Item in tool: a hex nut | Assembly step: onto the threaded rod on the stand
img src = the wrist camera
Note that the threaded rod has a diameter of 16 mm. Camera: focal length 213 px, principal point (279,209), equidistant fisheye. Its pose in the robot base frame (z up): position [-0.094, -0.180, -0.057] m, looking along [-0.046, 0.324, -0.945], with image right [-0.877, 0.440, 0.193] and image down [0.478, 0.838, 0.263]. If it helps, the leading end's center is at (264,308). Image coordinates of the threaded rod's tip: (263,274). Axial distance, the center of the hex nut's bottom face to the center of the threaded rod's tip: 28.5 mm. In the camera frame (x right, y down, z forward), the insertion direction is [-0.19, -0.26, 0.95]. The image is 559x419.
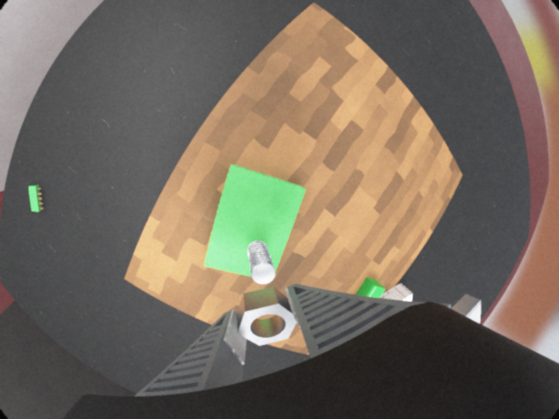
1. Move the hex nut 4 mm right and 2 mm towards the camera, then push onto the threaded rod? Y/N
Yes. It's already straight, so go ahead.
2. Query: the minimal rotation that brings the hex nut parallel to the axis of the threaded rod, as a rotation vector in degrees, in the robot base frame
[0, 0, 0]
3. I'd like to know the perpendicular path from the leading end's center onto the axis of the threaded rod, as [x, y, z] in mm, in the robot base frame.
[-4.3, -0.7, 0.0]
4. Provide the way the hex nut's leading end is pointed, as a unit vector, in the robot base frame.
[0.00, 0.00, -1.00]
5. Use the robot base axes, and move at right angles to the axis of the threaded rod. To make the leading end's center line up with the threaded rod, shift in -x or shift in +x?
-x
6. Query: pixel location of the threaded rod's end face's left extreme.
(252,276)
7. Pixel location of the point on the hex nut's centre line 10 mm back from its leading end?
(266,321)
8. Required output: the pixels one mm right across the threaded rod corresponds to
1.6
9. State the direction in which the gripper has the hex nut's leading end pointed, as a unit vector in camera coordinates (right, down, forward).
[-0.19, -0.26, 0.95]
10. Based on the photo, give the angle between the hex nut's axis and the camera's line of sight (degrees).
42 degrees
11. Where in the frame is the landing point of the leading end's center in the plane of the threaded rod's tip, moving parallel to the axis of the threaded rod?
(258,278)
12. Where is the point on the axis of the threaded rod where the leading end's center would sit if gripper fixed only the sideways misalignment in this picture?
(270,303)
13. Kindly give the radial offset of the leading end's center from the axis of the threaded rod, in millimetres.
4 mm
